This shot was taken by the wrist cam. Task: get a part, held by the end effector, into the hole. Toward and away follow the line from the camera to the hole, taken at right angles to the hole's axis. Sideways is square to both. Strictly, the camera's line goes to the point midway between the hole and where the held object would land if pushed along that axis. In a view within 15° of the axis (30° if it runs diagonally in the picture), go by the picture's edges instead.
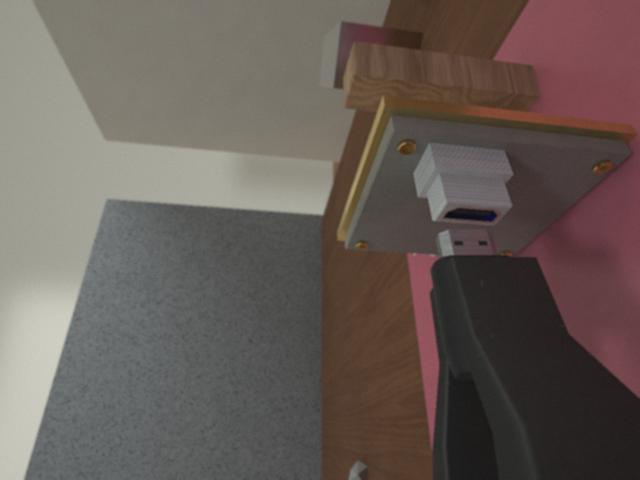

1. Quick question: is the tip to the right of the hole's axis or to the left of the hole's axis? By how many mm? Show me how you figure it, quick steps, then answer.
Tip at (464, 233), hole at (471, 214)
Gap along the axis ≈ 6.4 mm
Pushed straight in, it lands at (459, 213)
Its miss has a component of 12.0 px to the left
Scale that way ≈ 3.94 px/mm
Offset = 12.0 / 3.94 = 3.0 mm
Answer: left, 3.0 mm
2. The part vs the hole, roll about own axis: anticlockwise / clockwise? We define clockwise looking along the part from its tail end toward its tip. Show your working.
Across its tip, its midline runs from (437, 233) to (491, 233)
Matched to the hole, that would run from (439, 231) to (489, 235)
So it's rolled about 8° anticlockwise
Answer: anticlockwise
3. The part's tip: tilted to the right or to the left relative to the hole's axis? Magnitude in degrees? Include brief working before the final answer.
Tip at (464, 233)
10 mm back along its center line: (472, 267)
If it were straight, that would be at (473, 267)
The difference has a component of 0.5 px to the left
At about 4.3 px/mm, that's 0.5 / 4.3 = 0.1 mm
Its tail end leans asin(0.1 / 10) = 1° that way, so its tip points to the right
Answer: right, 1°
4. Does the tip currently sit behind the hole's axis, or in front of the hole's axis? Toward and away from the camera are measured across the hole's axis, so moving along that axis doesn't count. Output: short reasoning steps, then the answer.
Tip at (464, 233), hole at (471, 214)
Gap along the axis ≈ 6.4 mm
Pushed straight in, it lands at (459, 213)
Its miss has a component of 3.8 px toward the viewer
Scale that way ≈ 2.0 px/mm
Offset = 3.8 / 2.0 = 1.9 mm
Answer: in front
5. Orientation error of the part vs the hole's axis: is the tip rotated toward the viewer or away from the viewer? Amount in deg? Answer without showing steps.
0°
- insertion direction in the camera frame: [-0.01, -0.84, 0.54]
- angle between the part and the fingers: 0°
